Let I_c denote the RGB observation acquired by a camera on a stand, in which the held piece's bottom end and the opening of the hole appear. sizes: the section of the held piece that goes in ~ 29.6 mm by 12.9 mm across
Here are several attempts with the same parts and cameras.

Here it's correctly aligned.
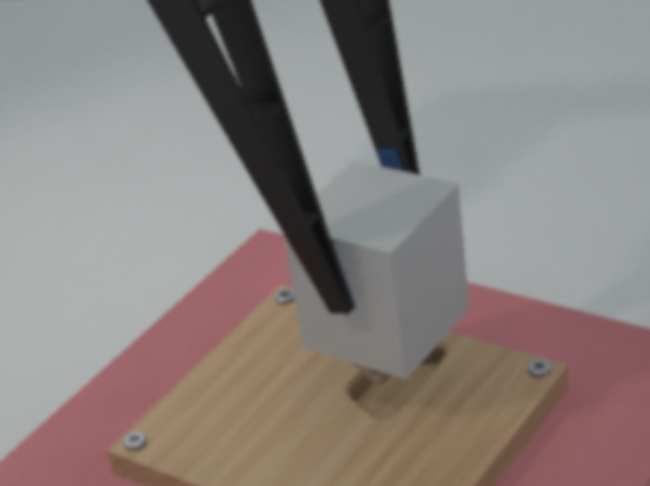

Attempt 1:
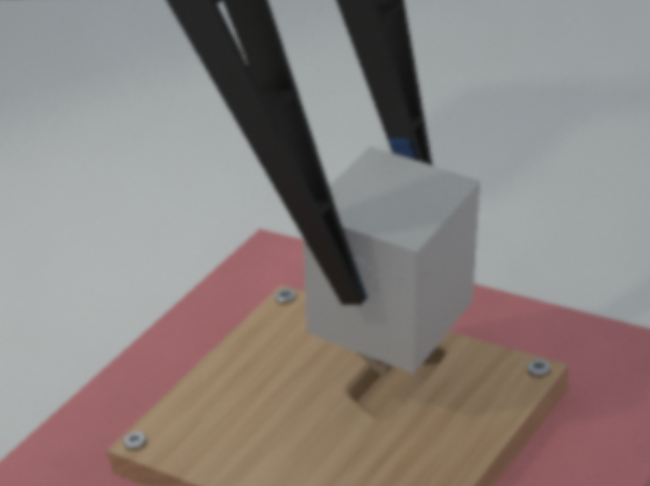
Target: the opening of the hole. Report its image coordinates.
(393, 374)
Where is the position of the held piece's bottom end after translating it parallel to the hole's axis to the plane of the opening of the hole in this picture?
(395, 374)

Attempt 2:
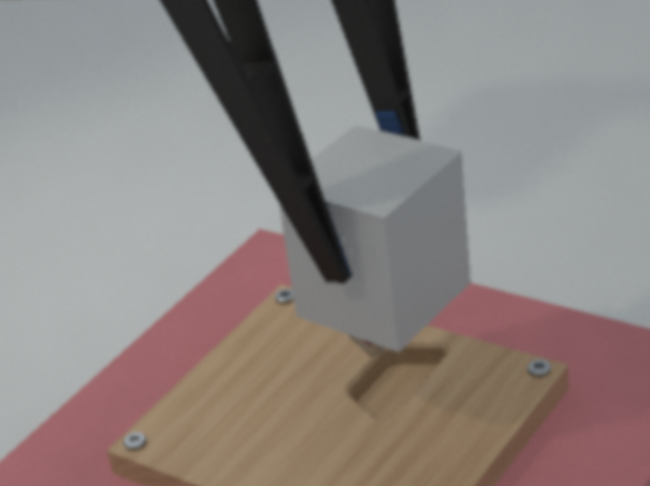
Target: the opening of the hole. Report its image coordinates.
(393, 374)
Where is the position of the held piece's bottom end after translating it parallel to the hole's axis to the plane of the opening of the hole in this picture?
(395, 389)

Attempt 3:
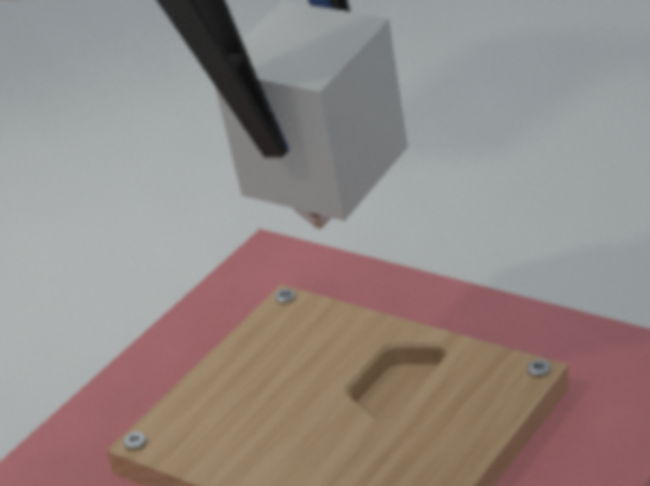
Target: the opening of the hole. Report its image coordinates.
(393, 374)
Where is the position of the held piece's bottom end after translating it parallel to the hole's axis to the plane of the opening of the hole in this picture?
(350, 334)

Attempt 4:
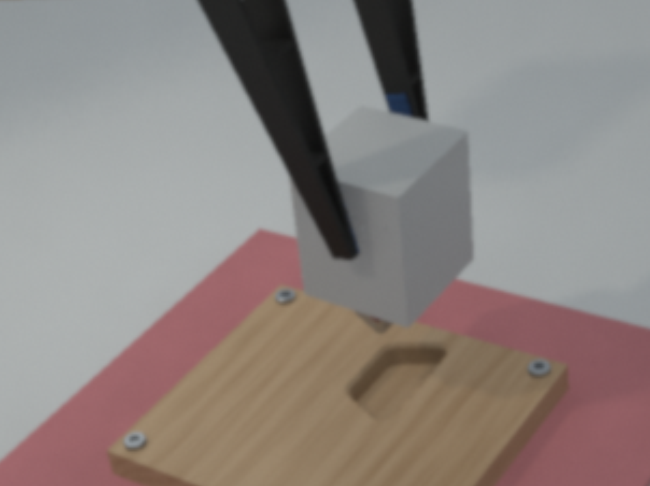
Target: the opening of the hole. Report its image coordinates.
(393, 374)
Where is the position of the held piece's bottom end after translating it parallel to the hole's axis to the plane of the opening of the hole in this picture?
(399, 366)
